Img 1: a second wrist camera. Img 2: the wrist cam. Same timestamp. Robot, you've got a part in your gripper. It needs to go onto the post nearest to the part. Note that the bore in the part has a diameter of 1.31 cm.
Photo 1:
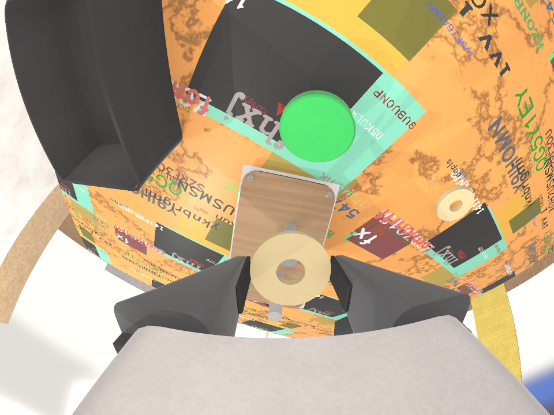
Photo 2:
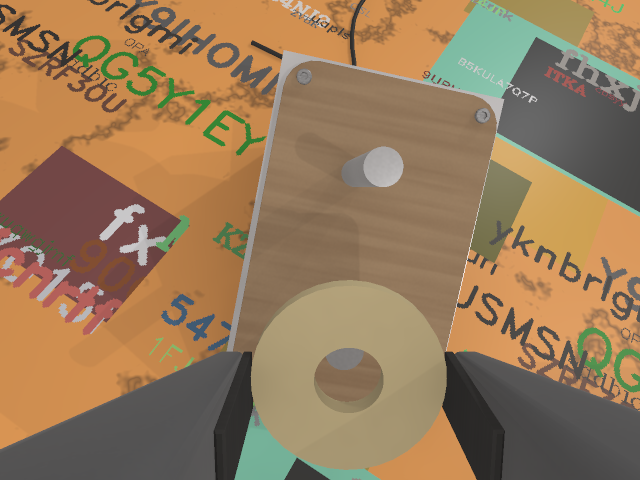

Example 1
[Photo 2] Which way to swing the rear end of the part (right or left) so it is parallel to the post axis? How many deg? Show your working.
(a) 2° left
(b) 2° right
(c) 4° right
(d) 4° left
Leading end at [347, 370]
10 mm back along its center line: [350, 394]
If it were straight, that would be at [353, 391]
The difference has a component of 4.1 px left
At about 5.65 px/mm, that's 4.1 / 5.65 = 0.7 mm
Its rear end leans asin(0.7 / 10) = 4° that way, so its leading end points right
=> c
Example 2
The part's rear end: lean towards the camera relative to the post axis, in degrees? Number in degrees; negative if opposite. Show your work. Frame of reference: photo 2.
If it were straight, the part would be seen about 21° from end-on
It's seen about 24° from end-on
Its rear end leans 24 - 21 = 3° away from the camera, so its leading end points towards the camera
=> -3
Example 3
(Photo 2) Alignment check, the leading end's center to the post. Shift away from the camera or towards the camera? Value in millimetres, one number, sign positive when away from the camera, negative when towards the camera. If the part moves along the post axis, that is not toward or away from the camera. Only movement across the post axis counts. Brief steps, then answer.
Photo 2: leading end at [347, 370], post at [344, 351]
Photo 1: leading end at [290, 268], post at [289, 259]
Let g be the gap along the axis, d the offset away from photo 2's camera, and s the offset to the right in photo 2
s ≈ -0.6 mm
In photo 2 it looks 3.7 mm out along the axis: 0.33 g + 0.94 d + 0.01 s = 3.7
In photo 1 it looks 4.0 mm out along the axis: 0.46 g - 0.85 d + 0.26 s = 4.0
Solving: g = 9.9 mm, d = 0.5 mm
=> -0.5
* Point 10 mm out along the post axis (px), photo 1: [289, 269]
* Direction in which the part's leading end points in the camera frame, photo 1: [0.00, -0.17, 0.98]
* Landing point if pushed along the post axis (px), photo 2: [342, 354]
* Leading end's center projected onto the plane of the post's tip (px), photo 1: [290, 258]
